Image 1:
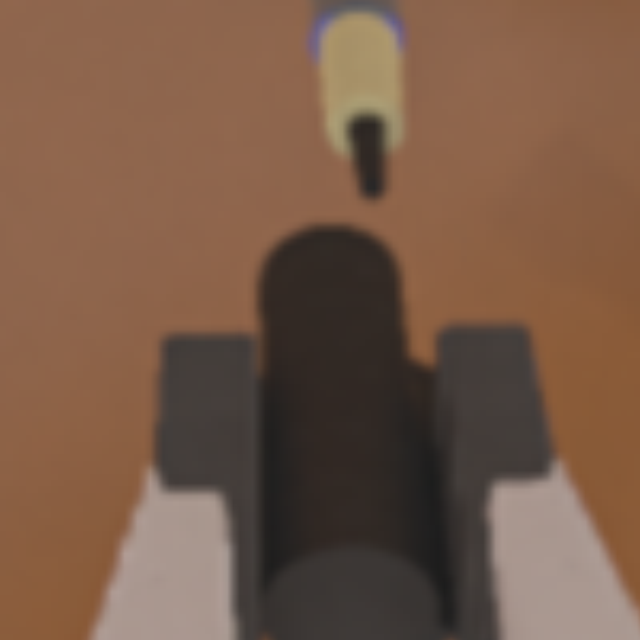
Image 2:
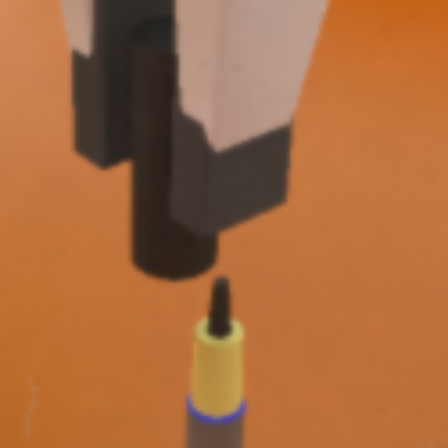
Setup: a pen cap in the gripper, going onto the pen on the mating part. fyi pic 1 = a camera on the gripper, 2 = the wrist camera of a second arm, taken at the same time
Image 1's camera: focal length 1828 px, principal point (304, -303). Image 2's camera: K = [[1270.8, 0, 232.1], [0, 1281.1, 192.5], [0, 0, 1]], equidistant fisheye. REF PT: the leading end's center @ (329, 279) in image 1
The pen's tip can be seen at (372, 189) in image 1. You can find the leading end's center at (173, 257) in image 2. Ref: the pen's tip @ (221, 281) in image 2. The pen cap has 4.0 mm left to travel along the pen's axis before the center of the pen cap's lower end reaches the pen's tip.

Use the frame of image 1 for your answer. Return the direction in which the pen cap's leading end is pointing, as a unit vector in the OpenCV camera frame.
[-0.03, -0.38, 0.92]

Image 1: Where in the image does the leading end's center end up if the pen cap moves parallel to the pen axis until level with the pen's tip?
(327, 244)

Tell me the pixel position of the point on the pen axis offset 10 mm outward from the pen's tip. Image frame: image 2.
(224, 214)

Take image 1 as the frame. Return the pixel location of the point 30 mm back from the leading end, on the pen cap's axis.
(349, 610)

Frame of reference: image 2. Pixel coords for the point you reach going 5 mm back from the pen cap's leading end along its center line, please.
(174, 223)

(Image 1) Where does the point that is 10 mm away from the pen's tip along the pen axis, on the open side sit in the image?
(380, 277)

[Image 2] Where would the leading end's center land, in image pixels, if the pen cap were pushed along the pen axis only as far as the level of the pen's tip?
(173, 283)

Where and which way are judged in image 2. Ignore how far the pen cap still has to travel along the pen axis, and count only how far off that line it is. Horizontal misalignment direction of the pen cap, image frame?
left

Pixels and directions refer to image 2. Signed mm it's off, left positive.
6 mm

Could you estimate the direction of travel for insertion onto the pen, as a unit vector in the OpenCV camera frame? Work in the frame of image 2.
[-0.04, 0.85, 0.52]

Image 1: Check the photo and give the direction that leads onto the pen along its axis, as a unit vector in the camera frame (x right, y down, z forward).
[-0.03, -0.38, 0.92]

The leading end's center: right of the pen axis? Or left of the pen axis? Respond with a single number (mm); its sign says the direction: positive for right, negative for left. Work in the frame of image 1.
-4

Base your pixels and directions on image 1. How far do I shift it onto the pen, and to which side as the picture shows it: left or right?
4 mm to the right
